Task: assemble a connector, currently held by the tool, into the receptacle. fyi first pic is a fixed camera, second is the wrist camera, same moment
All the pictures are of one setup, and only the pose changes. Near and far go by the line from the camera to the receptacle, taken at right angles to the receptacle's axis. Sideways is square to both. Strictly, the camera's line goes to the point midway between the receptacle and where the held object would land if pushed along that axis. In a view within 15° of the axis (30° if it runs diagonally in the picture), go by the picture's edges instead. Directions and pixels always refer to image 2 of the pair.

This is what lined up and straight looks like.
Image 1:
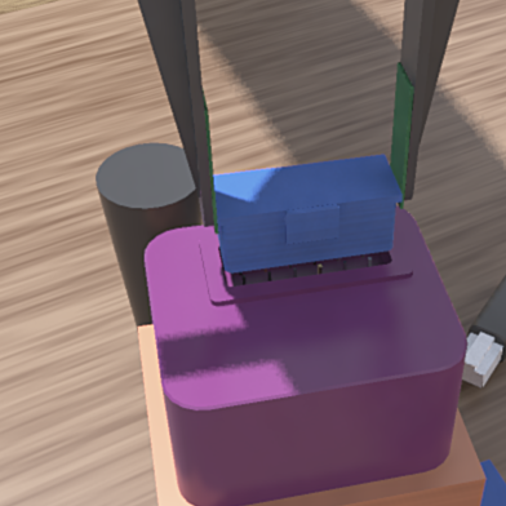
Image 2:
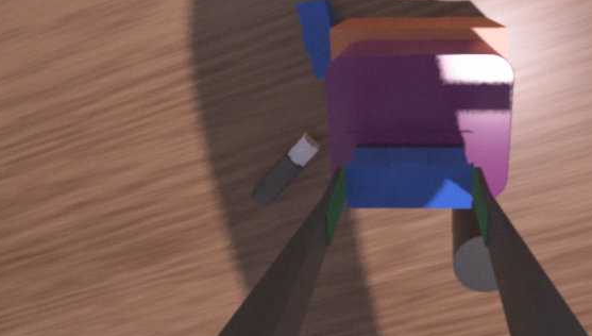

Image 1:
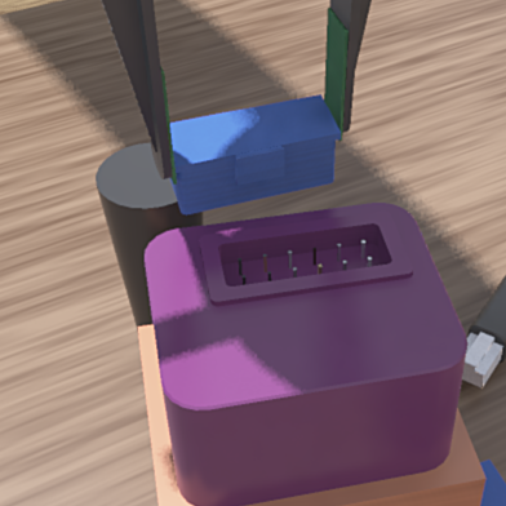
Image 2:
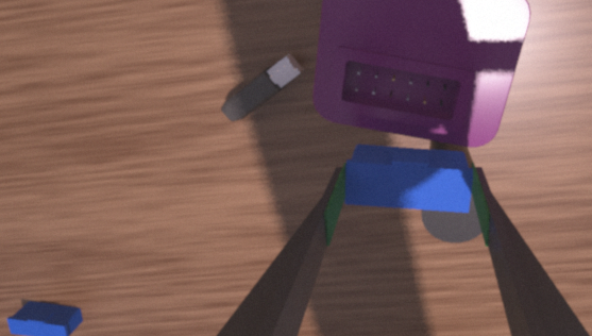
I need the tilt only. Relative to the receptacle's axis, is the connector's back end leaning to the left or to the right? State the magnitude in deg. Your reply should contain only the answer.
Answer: Right, 1°
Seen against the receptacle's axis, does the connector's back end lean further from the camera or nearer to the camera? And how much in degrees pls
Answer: Nearer, 5°
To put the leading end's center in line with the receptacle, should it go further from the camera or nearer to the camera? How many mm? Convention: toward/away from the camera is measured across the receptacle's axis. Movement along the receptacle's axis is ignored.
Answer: Nearer, 27 mm
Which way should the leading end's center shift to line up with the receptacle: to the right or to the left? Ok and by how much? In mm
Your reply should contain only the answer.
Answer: Left, 6 mm

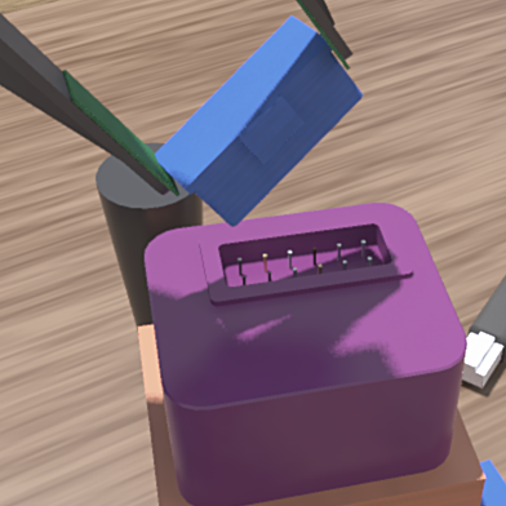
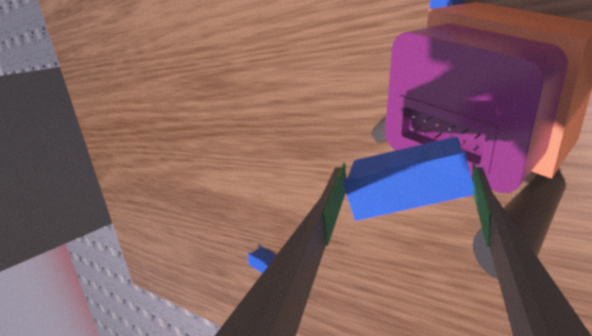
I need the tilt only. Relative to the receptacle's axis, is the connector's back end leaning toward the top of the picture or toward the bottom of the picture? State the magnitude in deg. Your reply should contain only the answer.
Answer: Down, 19°
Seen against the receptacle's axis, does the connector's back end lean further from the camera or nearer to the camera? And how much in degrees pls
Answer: Nearer, 26°
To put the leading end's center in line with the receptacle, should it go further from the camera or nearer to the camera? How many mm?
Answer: Further, 3 mm
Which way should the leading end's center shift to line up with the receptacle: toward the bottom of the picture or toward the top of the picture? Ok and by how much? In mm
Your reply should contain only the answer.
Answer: Up, 4 mm
